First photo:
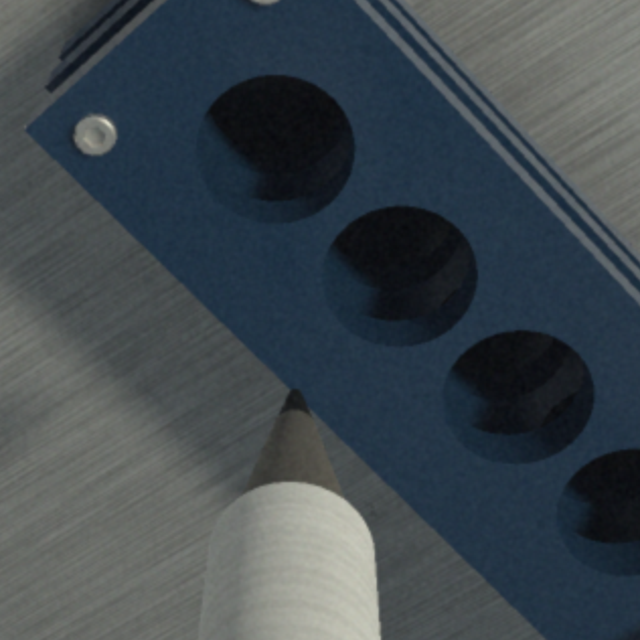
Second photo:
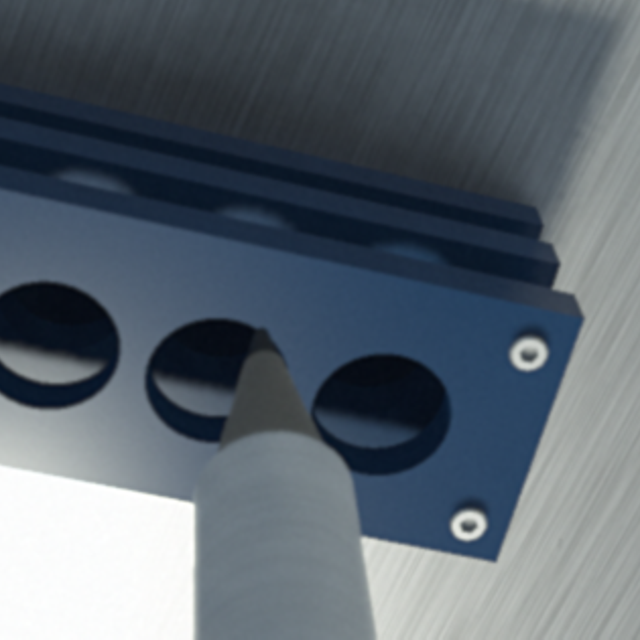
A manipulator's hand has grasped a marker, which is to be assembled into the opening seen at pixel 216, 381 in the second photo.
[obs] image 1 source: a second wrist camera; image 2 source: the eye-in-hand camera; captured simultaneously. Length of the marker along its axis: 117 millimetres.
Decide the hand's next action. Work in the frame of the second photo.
Tilt the marker's back end 2° left, pivoting on its leading end. Shift the marker 5 mm left and 13 mm farther from the camera. Then slide it straight in.
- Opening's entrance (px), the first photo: (399, 277)
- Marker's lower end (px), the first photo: (295, 394)
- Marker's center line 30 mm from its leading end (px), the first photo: (291, 562)
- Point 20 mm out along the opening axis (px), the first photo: (415, 367)
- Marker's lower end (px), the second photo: (261, 333)
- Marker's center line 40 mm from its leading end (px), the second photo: (280, 583)
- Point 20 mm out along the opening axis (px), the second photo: (210, 481)
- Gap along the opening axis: 12 mm
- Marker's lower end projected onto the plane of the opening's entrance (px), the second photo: (262, 283)
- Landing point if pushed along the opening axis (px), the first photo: (294, 340)
